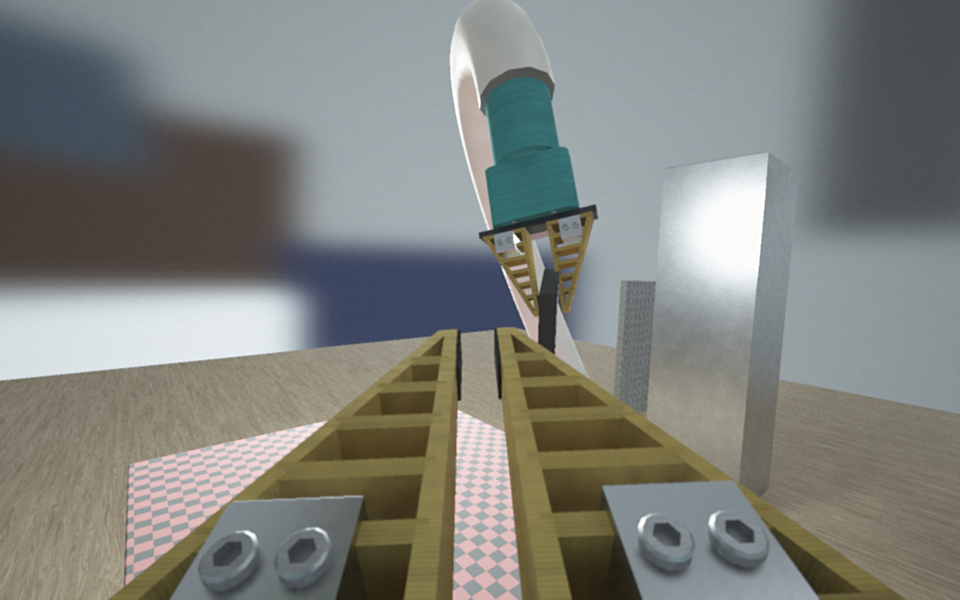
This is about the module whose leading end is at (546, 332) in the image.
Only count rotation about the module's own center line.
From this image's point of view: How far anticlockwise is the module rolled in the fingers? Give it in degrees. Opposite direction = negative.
-14
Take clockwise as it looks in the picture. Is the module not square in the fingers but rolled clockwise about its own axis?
Yes
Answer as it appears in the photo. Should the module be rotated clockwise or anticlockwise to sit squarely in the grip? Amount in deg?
Anticlockwise, 14 degrees
